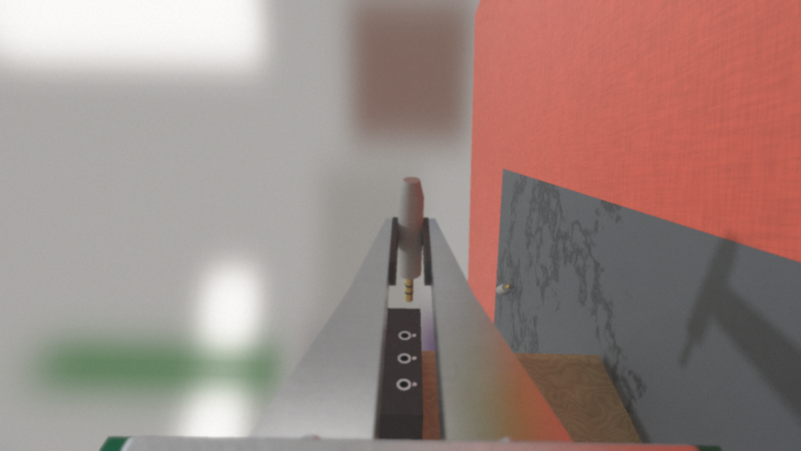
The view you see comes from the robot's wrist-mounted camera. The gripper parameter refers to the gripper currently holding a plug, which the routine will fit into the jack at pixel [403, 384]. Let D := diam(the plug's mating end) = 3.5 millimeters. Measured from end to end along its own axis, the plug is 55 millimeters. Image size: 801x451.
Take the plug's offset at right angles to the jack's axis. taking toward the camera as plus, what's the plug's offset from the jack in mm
-5.6 mm
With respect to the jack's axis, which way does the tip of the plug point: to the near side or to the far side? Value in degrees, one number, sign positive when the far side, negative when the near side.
0
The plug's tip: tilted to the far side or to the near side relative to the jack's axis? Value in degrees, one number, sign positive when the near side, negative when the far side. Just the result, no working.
0
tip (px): [408, 300]
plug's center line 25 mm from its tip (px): [410, 249]
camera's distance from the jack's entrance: 21.9 cm
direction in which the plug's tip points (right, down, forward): [-0.01, 0.89, 0.46]
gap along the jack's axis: 43.1 mm
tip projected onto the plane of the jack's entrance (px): [407, 375]
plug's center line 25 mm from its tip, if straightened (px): [410, 249]
